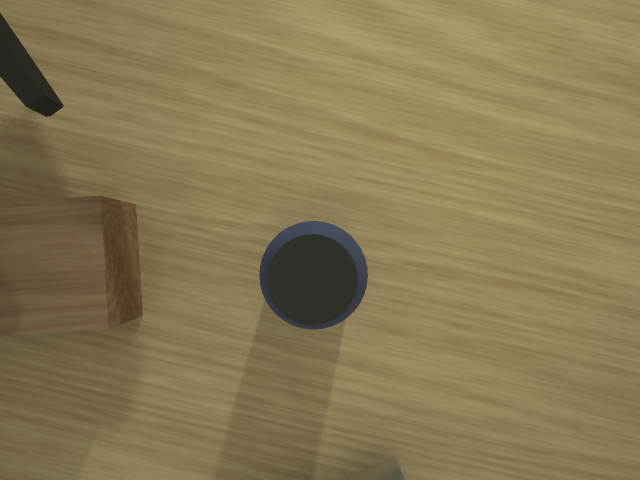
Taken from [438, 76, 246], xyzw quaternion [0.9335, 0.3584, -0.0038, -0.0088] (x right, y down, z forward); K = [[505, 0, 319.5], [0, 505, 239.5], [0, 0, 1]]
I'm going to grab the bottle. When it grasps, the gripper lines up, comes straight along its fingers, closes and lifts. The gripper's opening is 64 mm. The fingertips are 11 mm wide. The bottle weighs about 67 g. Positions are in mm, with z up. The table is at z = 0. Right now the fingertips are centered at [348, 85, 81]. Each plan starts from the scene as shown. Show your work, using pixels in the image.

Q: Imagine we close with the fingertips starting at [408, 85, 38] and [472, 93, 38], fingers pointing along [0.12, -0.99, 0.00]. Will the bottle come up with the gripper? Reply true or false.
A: Open fingertips: [282, 183] and [409, 272]
Their height above the table: 38 mm
Way in: clear.
Between the pads: nothing. They close 2 mm short of it.
Answer: false

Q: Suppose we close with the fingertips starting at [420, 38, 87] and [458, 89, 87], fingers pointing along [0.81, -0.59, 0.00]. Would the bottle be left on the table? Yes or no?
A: Open fingertips: [197, 301] and [395, 258]
Their height above the table: 87 mm
Way in: clear.
The fingers overlap it by 13 mm from their tips.
Width at the pads: 28 mm
Once gripped, the pads press on it about 5° from head-on.
Weight: about 67 g
Center of mass: [314, 272]
The pads can hold that.
Answer: No

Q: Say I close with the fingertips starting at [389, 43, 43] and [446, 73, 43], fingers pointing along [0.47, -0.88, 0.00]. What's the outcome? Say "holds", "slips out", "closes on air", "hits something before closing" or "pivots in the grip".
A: Open fingertips: [176, 229] and [330, 268]
Their height above the table: 43 mm
Way in: a finger hits the bottle at [340, 231].
Answer: hits something before closing
